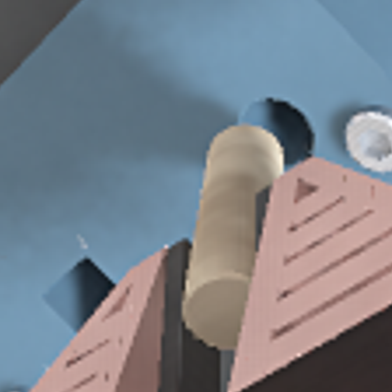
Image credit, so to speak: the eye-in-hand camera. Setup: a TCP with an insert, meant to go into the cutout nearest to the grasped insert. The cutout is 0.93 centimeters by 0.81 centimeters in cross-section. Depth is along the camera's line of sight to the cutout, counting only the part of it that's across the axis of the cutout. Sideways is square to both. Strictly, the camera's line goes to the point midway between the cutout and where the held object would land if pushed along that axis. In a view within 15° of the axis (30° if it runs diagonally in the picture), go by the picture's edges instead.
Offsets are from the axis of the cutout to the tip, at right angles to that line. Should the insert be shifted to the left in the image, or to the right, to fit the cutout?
It should be shifted to the right.
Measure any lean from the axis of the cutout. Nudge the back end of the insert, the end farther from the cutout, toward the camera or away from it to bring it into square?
Away from it
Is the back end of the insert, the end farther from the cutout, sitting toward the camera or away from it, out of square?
Toward the camera
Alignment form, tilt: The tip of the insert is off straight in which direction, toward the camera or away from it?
The tip is off straight by 16° away from the camera.
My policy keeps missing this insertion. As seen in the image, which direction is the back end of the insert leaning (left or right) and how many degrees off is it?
Right, 14 degrees
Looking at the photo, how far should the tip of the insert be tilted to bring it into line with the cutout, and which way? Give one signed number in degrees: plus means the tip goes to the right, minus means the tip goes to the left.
14°
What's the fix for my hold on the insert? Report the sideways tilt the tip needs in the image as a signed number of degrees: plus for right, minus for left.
14°
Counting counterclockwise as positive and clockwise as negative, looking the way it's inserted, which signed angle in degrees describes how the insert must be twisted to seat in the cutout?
12°
